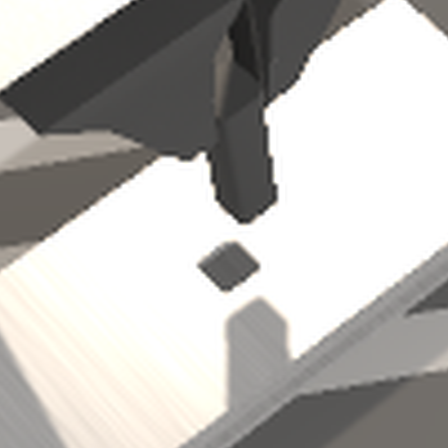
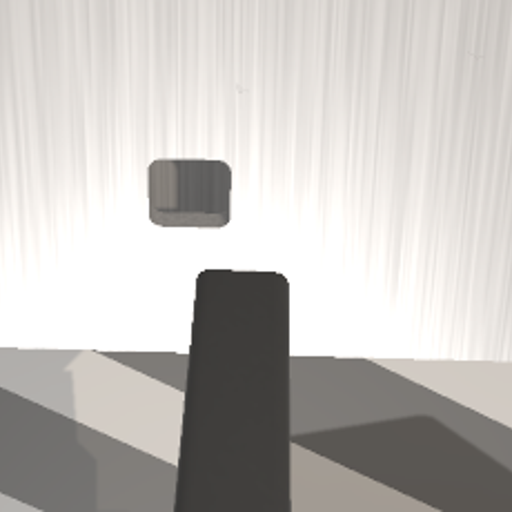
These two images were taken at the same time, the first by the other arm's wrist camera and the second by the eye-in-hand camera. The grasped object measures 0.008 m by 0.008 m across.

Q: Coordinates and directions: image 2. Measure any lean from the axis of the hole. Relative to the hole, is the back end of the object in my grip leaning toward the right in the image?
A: No

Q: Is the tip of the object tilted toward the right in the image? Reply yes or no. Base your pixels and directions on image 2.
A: yes

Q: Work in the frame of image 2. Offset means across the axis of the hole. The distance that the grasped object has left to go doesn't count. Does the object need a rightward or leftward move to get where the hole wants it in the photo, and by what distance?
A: Leftward, 5.1 mm
